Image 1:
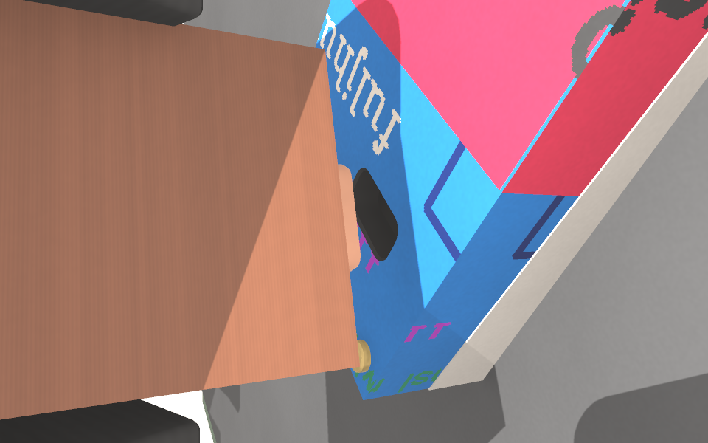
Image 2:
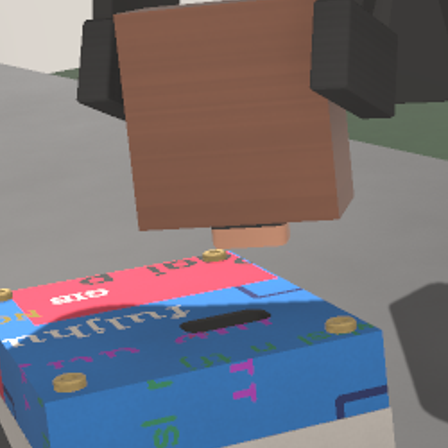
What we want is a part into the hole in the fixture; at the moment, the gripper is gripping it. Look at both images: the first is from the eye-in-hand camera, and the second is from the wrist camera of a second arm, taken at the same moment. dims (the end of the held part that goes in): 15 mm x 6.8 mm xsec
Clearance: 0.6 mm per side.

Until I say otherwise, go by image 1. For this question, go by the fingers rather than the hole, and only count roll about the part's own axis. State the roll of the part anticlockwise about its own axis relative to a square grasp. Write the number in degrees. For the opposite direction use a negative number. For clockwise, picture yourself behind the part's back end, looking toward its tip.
+14
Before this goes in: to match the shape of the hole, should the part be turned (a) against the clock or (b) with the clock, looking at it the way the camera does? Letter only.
a
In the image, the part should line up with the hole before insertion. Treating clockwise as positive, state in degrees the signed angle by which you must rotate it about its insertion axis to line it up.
-33°
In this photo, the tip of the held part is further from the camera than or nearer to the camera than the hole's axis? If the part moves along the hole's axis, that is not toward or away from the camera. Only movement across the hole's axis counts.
Nearer
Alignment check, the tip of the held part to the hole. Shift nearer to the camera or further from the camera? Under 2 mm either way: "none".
Further
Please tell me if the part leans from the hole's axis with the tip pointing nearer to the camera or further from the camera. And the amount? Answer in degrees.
0°
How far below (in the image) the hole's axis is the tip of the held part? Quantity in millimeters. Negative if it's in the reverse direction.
+1
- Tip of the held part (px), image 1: (344, 219)
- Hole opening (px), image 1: (371, 213)
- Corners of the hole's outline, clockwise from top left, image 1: (362, 164), (399, 229), (380, 264), (346, 198)
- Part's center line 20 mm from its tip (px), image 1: (201, 218)
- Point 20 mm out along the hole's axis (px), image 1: (259, 211)
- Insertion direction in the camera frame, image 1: [0.87, 0.01, 0.50]
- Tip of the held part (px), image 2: (252, 243)
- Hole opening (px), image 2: (225, 320)
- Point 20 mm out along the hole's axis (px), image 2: (214, 218)
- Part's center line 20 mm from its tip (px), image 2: (241, 144)
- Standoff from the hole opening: 12 mm
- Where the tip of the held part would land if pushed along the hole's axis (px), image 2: (258, 302)
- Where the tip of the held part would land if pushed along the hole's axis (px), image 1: (414, 220)
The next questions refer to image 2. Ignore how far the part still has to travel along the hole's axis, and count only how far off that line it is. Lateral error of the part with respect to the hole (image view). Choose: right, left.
Right
